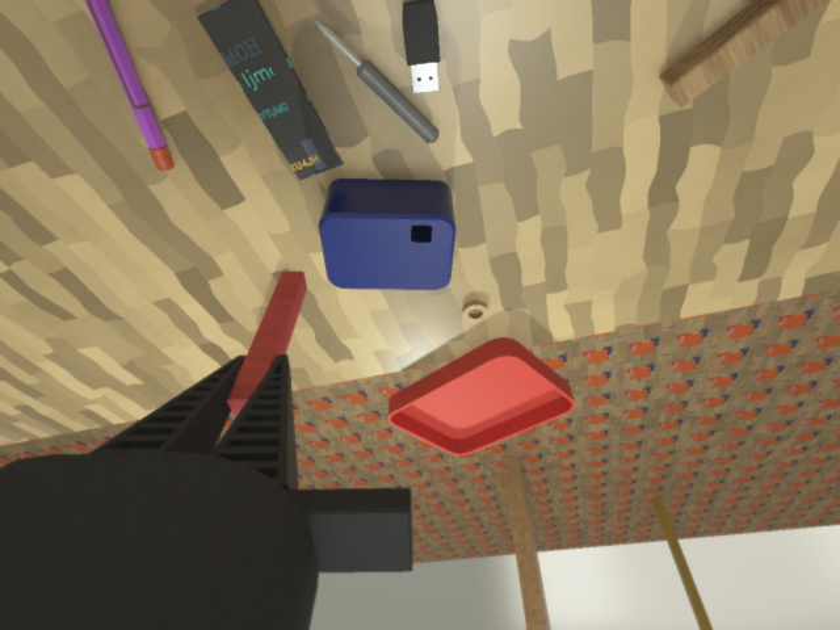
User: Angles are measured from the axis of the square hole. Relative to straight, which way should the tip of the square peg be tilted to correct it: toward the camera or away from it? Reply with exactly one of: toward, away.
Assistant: toward

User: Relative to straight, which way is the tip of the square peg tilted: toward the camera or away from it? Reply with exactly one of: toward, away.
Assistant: away

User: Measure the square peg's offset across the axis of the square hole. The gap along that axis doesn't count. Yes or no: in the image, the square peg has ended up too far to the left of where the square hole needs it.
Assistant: Yes

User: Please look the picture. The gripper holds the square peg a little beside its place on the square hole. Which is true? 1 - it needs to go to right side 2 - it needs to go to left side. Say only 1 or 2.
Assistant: 1

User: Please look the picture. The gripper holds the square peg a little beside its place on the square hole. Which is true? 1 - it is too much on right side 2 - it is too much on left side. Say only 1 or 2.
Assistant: 2
